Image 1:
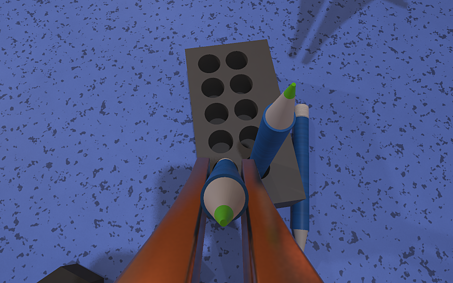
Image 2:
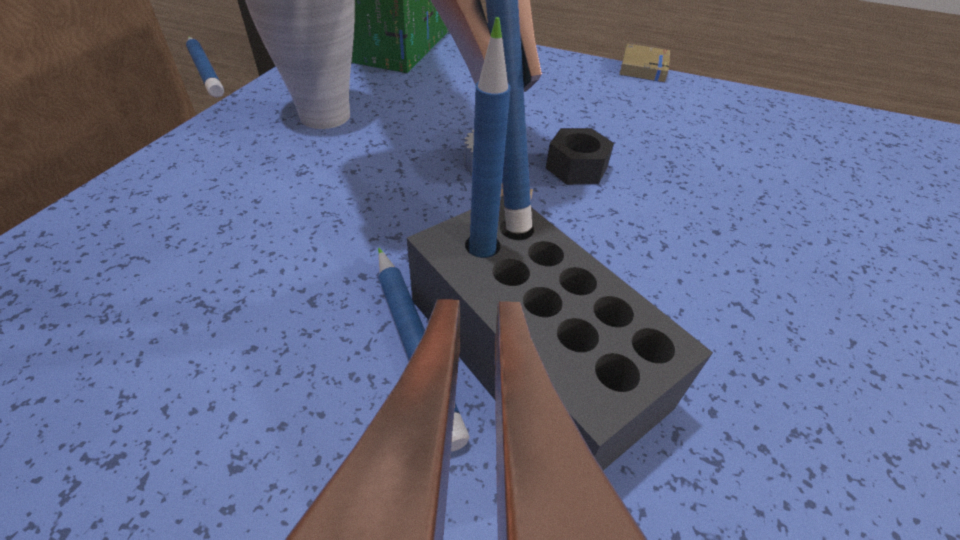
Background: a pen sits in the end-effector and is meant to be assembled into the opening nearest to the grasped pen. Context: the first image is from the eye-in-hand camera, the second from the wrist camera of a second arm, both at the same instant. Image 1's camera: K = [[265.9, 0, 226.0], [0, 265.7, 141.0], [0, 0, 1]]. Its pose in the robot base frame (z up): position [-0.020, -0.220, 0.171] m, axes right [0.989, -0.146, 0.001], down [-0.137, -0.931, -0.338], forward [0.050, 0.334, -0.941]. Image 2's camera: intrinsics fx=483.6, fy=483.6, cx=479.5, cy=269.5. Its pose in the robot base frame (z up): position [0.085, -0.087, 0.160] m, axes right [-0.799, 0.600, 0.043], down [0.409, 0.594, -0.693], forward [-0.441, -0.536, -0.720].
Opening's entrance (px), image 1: [225, 171]
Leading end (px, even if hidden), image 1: [225, 167]
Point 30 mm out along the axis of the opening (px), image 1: [225, 154]
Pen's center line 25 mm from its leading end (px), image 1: [225, 172]
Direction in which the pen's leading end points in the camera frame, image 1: [0.00, 0.02, 1.00]
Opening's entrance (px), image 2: [517, 228]
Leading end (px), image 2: [519, 228]
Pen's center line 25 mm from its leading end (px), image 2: [514, 165]
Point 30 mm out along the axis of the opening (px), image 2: [525, 162]
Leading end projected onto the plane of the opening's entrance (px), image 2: [518, 231]
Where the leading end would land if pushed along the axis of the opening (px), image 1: [225, 168]

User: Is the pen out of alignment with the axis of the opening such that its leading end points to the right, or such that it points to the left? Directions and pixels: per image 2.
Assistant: Right

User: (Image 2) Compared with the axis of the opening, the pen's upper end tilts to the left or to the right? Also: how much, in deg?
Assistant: 11° left

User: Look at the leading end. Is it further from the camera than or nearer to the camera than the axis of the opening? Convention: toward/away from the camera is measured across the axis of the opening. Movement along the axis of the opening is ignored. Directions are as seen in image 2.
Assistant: Nearer

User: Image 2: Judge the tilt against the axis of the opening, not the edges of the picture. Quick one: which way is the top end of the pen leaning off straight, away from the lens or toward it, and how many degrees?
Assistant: Away from the lens, 15°

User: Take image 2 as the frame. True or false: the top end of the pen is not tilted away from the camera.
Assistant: False

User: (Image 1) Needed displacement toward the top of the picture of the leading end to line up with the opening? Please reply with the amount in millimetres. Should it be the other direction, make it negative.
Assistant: -2

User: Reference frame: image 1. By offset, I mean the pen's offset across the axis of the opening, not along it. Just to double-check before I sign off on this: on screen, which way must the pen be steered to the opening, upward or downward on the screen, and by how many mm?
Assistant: Downward, 2 mm
